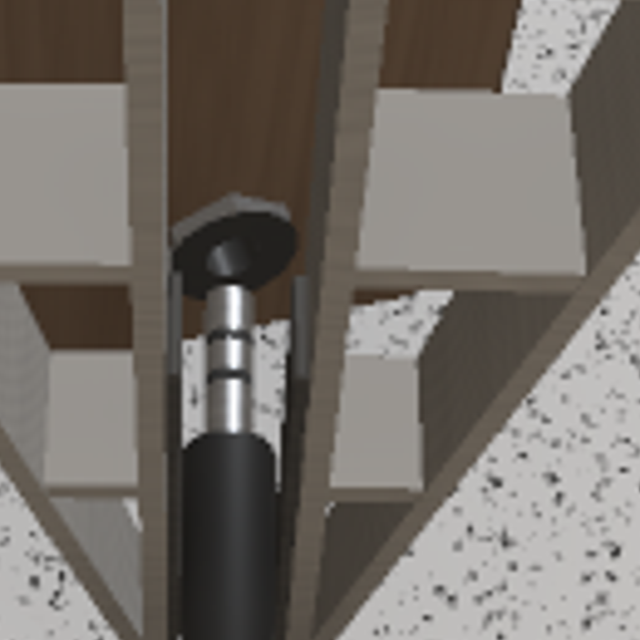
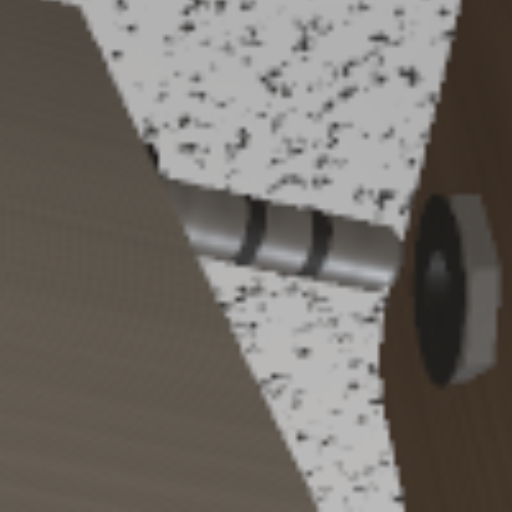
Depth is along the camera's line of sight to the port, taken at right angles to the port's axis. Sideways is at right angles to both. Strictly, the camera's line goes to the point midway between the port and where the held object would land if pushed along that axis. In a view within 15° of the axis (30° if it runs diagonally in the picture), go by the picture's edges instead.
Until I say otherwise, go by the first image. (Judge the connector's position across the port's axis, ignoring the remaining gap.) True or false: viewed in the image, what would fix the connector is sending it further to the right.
True
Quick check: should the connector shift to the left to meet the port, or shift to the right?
It should shift to the right.
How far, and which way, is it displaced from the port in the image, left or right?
1 mm left
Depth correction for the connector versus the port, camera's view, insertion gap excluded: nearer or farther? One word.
nearer
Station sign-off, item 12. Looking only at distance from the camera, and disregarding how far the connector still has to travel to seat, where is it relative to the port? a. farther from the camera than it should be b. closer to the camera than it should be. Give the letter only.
a
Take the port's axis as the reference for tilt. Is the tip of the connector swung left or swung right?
It's swung right.
